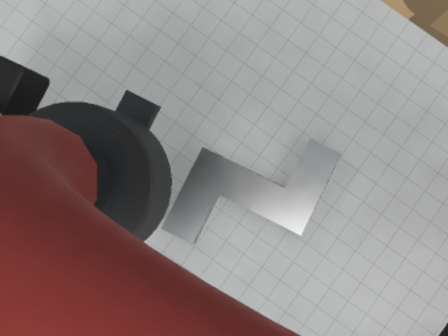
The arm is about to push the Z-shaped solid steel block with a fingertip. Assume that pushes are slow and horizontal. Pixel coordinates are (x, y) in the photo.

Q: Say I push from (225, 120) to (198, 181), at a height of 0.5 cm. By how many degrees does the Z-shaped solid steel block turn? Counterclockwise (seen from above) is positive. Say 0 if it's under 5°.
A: 21
